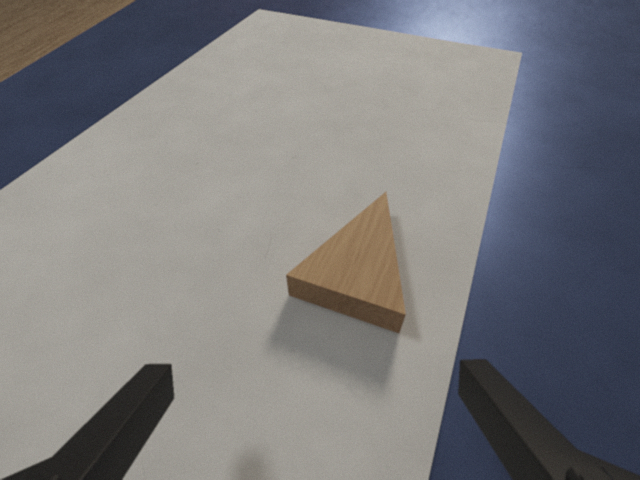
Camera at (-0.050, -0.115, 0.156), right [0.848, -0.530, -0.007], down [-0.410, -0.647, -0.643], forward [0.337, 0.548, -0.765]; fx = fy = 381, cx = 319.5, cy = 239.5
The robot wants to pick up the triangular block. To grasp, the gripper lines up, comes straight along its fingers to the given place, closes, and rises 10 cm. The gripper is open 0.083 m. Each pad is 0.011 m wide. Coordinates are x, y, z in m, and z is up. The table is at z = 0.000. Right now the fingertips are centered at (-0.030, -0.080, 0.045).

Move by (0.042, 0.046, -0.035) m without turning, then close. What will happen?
It's held firmly, and lifts cleanly.

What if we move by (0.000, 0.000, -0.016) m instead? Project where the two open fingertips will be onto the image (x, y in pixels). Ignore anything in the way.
(188, 399) and (445, 396)
